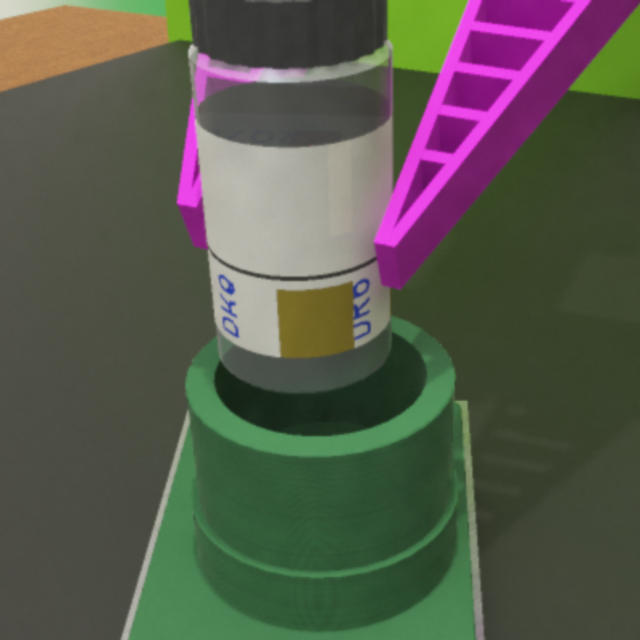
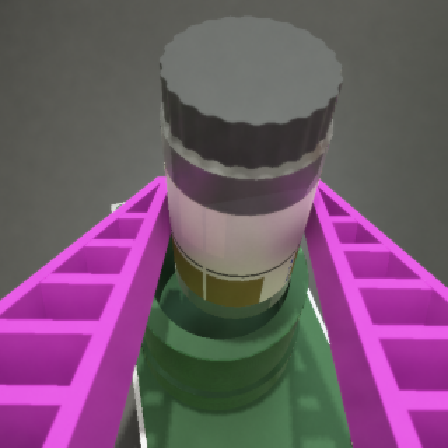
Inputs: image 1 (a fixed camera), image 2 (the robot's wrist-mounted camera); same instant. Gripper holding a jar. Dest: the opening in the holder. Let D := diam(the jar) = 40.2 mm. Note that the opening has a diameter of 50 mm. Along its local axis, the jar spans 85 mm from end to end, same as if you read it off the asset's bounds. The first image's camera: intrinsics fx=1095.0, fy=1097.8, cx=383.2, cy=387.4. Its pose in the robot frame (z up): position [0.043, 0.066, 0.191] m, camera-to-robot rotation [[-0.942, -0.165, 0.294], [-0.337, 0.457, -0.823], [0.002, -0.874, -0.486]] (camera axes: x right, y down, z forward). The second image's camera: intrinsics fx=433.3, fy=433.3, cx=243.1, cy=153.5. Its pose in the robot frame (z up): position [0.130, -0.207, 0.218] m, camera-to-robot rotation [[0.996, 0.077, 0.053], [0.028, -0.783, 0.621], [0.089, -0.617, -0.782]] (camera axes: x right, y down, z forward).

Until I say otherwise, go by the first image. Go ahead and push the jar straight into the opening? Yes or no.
Yes. It's lined up and straight, so push it straight in.
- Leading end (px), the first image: (305, 350)
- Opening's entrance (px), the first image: (321, 372)
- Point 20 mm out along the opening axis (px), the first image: (318, 298)
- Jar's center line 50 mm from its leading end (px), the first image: (295, 147)
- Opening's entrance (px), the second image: (221, 268)
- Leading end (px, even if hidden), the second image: (233, 264)
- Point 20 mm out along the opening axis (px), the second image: (223, 238)
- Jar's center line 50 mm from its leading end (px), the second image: (242, 171)
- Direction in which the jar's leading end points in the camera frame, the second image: [-0.06, 0.68, 0.73]
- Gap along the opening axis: 4.7 mm
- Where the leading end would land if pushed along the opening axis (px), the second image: (232, 271)
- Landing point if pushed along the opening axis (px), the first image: (306, 367)
